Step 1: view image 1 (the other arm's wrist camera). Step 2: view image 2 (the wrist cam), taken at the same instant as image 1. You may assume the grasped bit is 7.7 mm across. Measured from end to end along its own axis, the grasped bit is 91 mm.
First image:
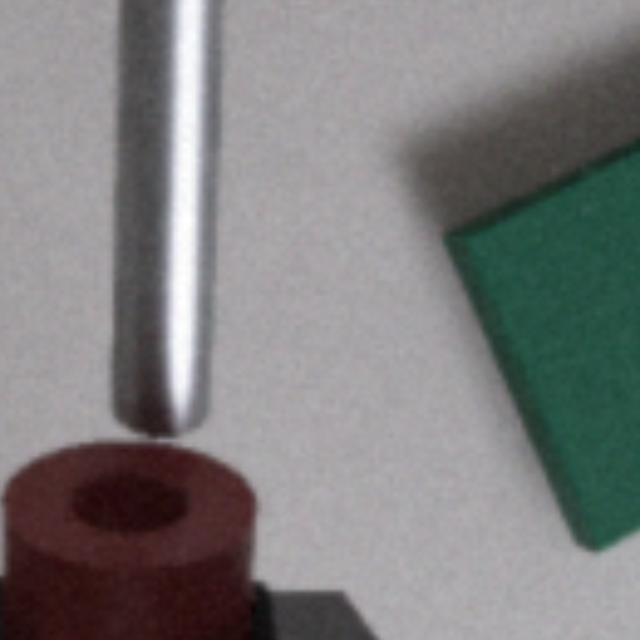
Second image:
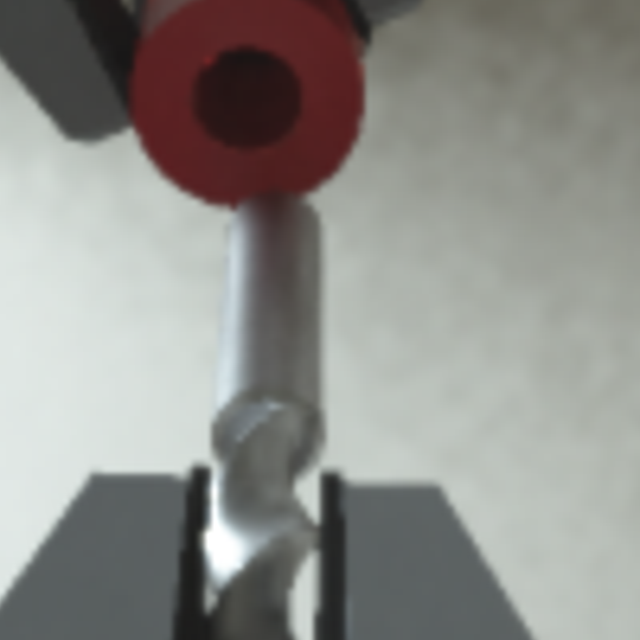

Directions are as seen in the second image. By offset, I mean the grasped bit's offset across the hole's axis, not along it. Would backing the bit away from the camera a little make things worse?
Yes
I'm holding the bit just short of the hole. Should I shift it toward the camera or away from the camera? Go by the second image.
I should shift it toward the camera.
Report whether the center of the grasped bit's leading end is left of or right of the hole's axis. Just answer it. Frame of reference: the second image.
right
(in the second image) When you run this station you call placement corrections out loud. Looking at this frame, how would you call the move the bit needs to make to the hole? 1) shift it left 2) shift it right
1
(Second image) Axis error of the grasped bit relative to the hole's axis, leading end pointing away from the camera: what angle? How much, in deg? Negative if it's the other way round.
1
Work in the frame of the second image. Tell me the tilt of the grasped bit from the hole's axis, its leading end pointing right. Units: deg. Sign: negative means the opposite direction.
0
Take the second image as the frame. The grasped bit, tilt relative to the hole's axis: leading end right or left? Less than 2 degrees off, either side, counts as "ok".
ok
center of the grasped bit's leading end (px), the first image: (160, 418)
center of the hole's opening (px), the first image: (129, 501)
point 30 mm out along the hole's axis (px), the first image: (138, 114)
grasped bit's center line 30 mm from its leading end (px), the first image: (170, 51)
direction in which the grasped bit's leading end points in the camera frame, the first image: [-0.02, 0.91, 0.41]
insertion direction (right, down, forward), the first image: [-0.02, 0.92, 0.40]
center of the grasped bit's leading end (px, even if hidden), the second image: (275, 231)
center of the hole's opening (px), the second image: (247, 100)
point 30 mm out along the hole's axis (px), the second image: (239, 237)
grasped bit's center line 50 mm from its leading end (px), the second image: (265, 501)
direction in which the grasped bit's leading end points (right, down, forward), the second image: [0.00, -0.31, 0.95]
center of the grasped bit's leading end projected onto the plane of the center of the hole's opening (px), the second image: (275, 226)
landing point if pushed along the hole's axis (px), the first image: (160, 432)
